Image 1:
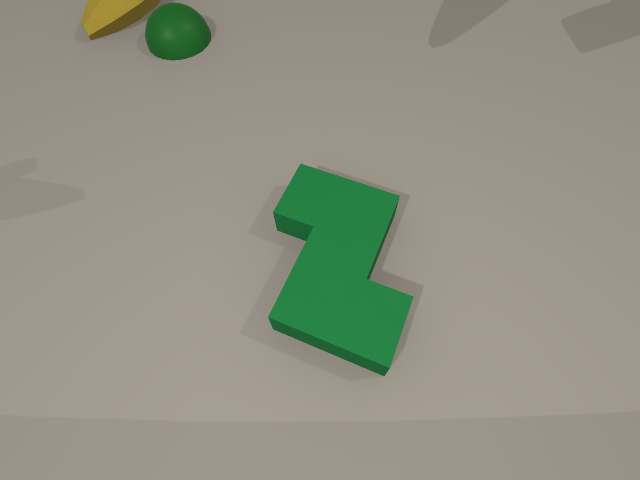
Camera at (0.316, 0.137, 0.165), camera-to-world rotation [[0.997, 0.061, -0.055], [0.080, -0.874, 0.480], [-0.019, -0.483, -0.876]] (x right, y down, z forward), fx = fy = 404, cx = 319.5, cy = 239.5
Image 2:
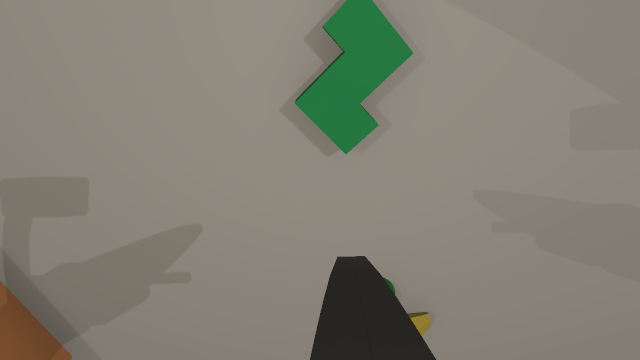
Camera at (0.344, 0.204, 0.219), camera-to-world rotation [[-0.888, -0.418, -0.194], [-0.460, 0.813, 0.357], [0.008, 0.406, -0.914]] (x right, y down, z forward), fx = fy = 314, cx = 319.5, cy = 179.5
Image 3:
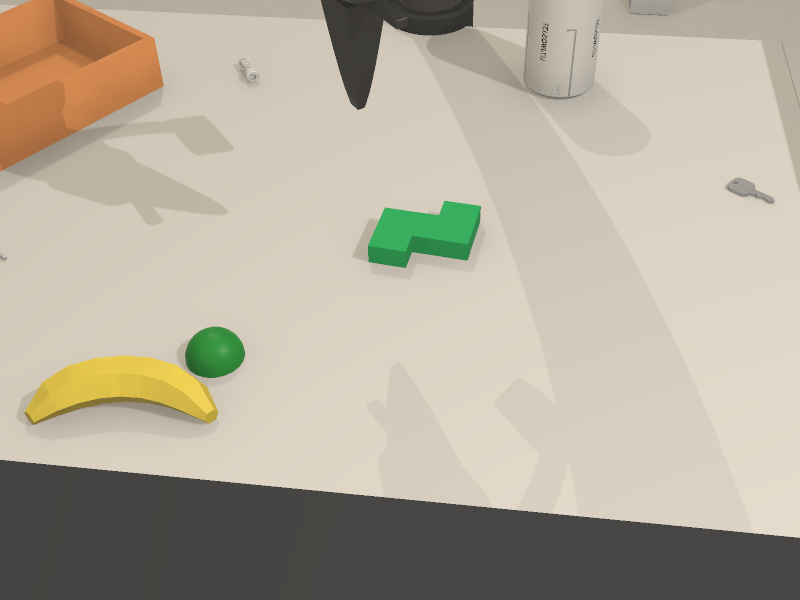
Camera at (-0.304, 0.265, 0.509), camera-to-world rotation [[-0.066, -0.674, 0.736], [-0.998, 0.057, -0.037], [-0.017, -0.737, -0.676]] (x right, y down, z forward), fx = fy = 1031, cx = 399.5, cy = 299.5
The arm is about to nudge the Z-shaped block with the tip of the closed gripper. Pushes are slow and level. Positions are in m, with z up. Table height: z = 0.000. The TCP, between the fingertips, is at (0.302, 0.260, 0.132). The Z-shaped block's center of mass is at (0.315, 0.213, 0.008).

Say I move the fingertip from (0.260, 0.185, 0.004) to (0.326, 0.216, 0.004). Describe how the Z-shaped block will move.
It slides, and turns counterclockwise by about 40° (seen from above).
